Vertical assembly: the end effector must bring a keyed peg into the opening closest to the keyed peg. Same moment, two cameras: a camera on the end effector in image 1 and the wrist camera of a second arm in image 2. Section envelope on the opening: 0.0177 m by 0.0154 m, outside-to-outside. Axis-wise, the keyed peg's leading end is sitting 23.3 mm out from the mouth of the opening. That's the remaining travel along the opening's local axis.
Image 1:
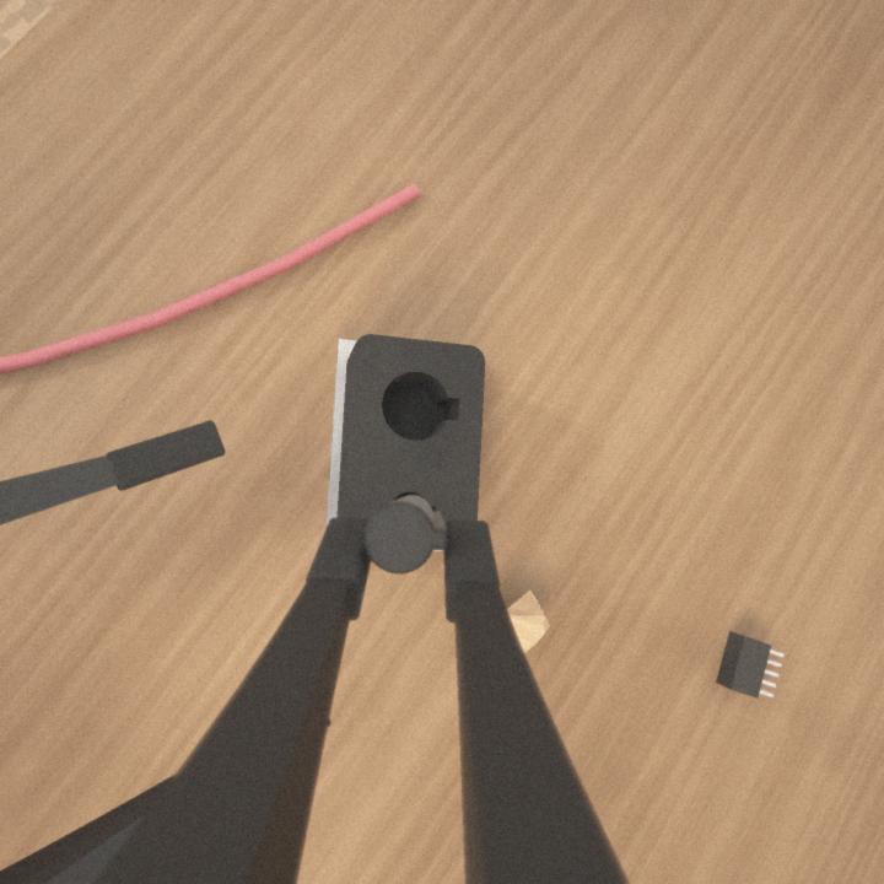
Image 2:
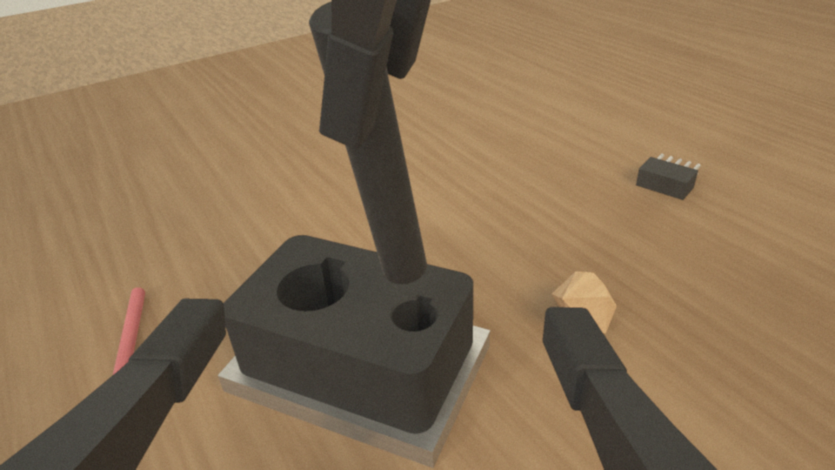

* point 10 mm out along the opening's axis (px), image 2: (412, 291)
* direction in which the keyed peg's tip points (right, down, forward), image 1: [-0.02, 0.06, 1.00]
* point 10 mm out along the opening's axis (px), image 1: (415, 514)

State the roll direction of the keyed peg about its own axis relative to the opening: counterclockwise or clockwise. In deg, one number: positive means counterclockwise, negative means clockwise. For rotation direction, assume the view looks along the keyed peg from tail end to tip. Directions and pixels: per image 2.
2
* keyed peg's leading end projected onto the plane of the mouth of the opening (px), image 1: (399, 511)

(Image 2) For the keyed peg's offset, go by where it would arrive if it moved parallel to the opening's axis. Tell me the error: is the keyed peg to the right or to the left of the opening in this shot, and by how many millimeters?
To the left, 1.9 millimeters

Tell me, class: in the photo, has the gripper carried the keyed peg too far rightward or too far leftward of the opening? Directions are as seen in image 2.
It has carried it too far leftward.
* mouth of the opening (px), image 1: (410, 512)

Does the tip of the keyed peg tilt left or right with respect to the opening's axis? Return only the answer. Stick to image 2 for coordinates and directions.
right

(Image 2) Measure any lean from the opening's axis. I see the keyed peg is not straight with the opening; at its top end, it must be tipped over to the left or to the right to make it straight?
It must be tipped to the right.

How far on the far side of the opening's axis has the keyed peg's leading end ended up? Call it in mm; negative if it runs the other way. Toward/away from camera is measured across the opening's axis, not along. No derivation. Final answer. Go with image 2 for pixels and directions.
-3.5

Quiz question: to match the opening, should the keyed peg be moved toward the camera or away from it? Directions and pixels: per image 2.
Away from it
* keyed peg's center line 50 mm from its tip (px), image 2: (373, 143)

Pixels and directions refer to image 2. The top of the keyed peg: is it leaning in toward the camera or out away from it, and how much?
In toward the camera, 12 degrees

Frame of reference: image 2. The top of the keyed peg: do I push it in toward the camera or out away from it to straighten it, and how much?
Out away from the camera, 12 degrees
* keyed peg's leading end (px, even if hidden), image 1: (412, 516)
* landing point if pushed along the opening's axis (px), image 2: (409, 321)
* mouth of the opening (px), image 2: (414, 314)
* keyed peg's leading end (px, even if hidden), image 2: (405, 267)
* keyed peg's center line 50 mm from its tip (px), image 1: (406, 525)
